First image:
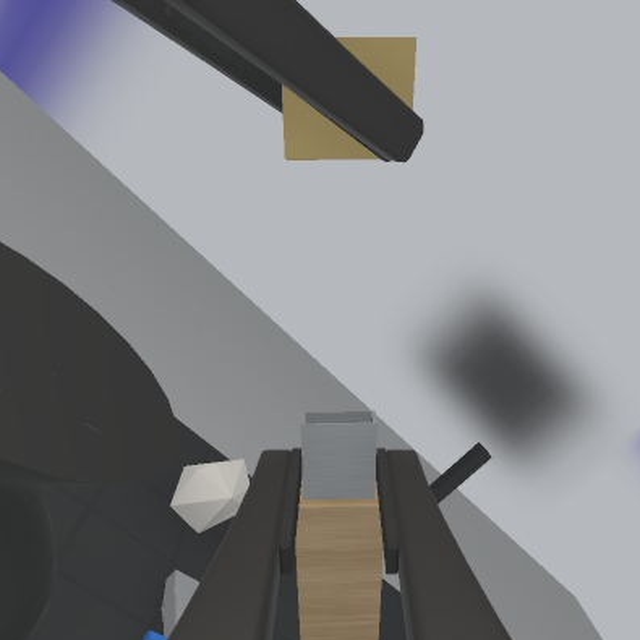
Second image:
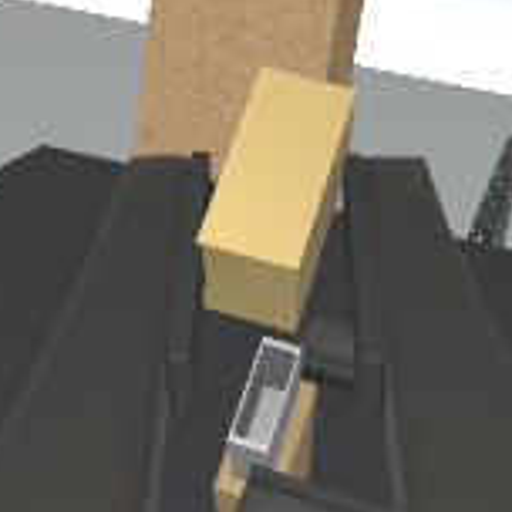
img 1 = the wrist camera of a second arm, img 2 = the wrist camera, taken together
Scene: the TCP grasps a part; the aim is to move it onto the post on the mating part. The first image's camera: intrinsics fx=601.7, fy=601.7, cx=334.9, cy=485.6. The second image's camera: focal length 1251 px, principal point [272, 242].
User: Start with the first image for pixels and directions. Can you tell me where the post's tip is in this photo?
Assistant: [338, 417]
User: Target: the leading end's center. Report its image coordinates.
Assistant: [345, 157]
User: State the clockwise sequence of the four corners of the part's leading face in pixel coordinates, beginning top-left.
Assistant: [285, 155], [401, 154], [409, 159], [284, 160]
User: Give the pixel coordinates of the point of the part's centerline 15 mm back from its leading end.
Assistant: [346, 50]
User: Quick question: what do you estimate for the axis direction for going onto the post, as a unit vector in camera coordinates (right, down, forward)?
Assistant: [0.00, 0.84, 0.55]
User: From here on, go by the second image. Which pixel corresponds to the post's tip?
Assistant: [265, 393]
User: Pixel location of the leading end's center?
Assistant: [278, 236]
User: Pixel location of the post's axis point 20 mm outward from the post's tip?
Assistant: [264, 343]
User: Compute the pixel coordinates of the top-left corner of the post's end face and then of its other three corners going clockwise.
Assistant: [263, 336], [302, 348], [267, 452], [227, 440]
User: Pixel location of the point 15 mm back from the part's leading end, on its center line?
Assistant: [278, 170]
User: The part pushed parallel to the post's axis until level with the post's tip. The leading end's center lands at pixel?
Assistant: [277, 389]
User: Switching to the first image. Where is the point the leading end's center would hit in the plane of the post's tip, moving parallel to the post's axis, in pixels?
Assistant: [344, 420]
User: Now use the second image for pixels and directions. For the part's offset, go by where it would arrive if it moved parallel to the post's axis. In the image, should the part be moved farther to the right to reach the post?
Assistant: No
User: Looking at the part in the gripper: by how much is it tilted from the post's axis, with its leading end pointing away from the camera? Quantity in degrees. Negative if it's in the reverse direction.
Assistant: 0
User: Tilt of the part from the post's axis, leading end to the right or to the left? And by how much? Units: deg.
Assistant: 0°
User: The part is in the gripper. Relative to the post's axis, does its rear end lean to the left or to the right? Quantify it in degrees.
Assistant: 0°
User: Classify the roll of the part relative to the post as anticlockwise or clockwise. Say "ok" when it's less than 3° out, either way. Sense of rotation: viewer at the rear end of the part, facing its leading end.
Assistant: ok
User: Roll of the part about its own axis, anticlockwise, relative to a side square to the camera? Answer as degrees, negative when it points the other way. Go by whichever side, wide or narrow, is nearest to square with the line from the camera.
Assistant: -17
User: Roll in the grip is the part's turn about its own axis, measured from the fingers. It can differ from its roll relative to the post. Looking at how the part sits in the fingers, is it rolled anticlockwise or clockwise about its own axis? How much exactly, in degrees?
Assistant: clockwise, 17°
